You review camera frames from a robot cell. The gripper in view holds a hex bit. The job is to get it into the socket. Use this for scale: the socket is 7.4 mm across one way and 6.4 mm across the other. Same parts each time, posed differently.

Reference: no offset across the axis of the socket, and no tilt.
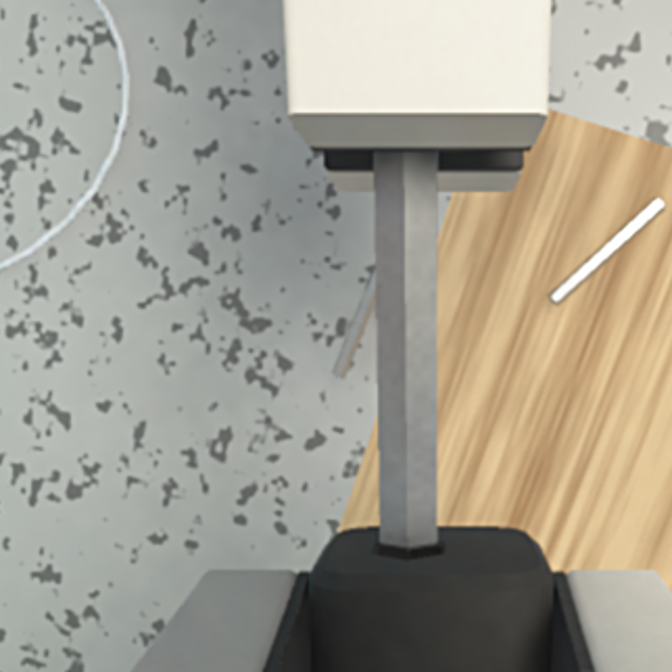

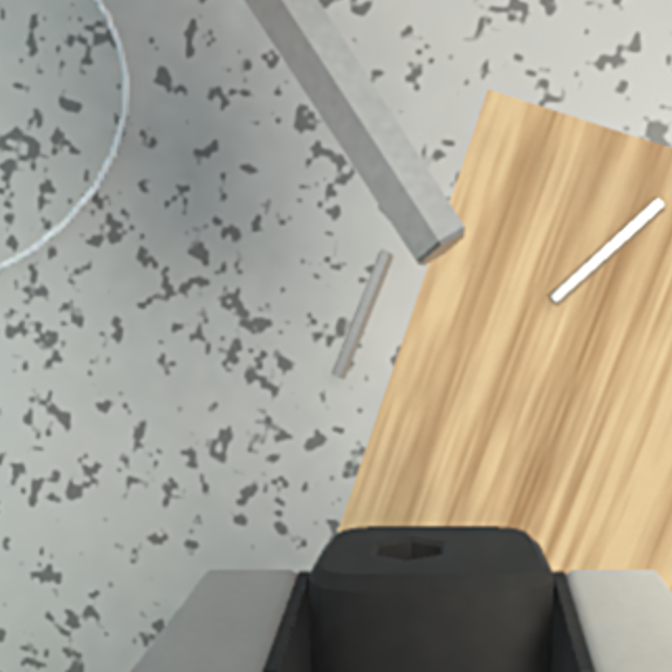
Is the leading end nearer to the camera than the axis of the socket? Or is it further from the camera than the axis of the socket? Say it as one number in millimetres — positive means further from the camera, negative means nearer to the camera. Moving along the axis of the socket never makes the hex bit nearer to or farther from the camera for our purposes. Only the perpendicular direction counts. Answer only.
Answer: 2.8
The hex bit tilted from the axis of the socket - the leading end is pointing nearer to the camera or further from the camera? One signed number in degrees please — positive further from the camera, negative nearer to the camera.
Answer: -4

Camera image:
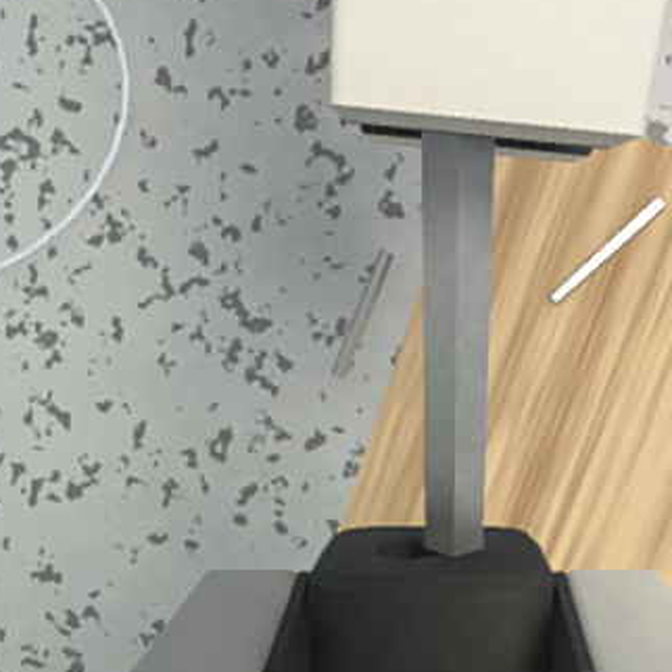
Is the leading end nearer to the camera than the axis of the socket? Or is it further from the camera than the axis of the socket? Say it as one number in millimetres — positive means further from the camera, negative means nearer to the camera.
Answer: -1.1
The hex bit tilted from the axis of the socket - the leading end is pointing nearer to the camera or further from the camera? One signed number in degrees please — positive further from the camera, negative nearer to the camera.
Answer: 13

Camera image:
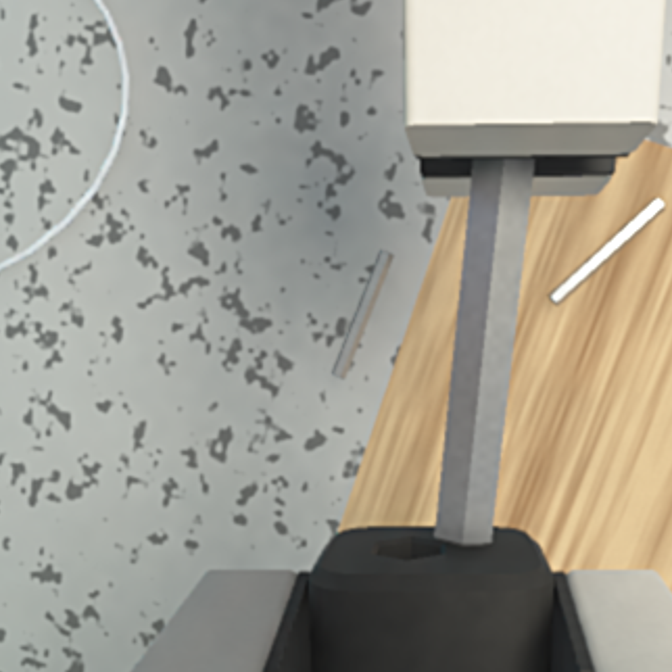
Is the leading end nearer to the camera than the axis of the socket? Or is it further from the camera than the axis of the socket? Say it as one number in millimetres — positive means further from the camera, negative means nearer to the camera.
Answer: 0.1
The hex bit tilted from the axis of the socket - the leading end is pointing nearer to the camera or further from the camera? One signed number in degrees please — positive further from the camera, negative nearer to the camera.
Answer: -2

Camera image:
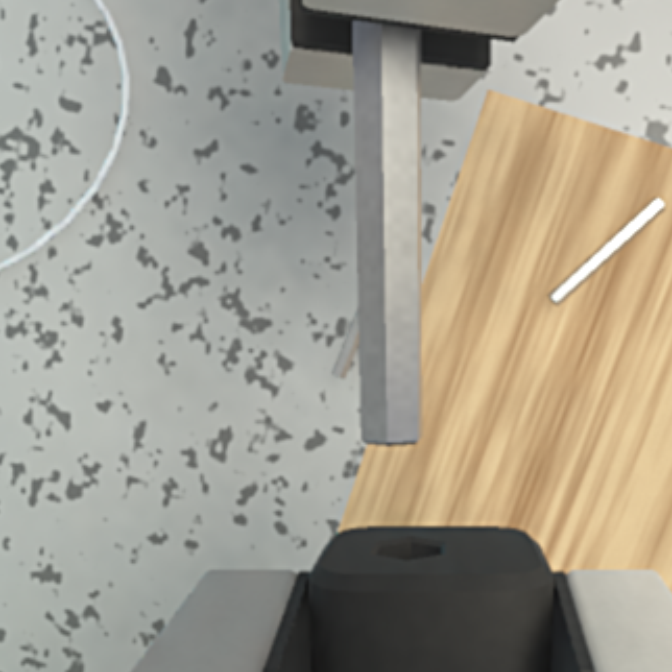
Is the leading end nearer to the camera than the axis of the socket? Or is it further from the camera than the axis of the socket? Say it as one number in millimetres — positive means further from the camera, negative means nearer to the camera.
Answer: 0.2
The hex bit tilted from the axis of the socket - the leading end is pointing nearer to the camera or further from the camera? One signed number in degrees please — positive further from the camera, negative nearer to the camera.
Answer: 0

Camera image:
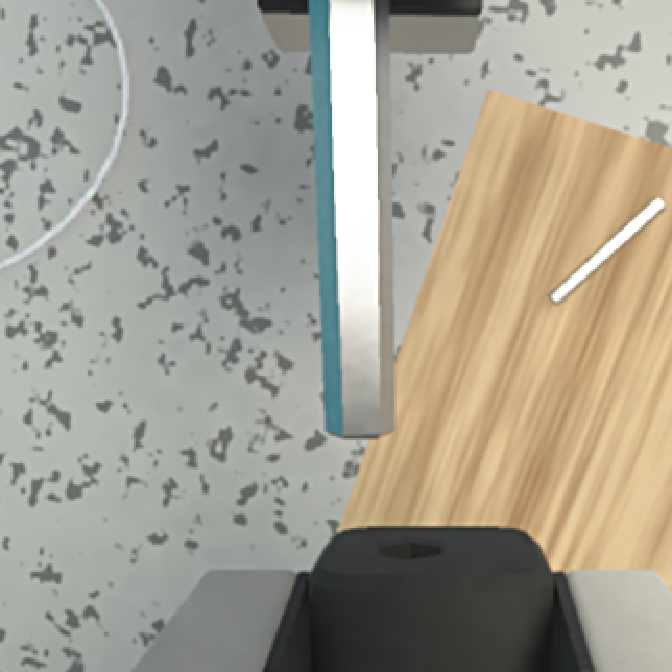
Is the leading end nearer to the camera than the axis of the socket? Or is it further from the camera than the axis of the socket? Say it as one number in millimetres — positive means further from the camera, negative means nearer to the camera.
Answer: -3.7
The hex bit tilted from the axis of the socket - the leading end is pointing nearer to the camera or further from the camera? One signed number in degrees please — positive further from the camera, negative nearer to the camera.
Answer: 2
